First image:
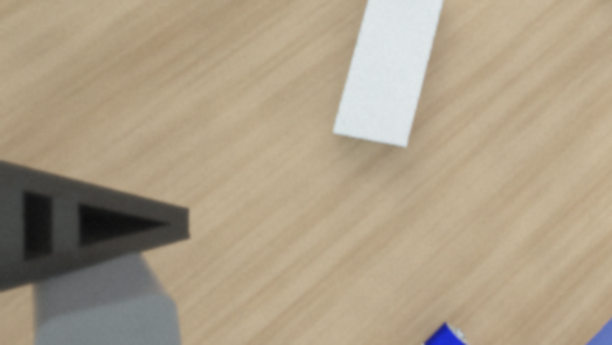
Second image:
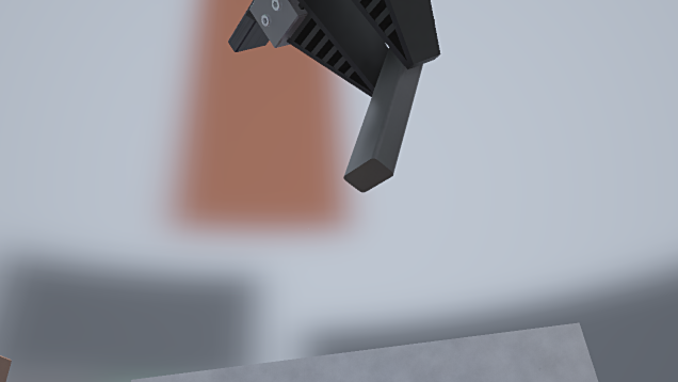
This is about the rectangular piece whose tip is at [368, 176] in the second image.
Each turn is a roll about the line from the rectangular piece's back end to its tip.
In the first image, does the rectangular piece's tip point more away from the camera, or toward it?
Away
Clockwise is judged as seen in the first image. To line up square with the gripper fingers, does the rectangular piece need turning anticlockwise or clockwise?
Clockwise
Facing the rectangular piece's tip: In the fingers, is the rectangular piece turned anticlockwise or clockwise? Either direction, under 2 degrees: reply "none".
Clockwise
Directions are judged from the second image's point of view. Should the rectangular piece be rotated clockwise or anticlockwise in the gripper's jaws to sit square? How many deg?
Anticlockwise, 5 degrees
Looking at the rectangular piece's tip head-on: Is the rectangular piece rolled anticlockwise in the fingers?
No
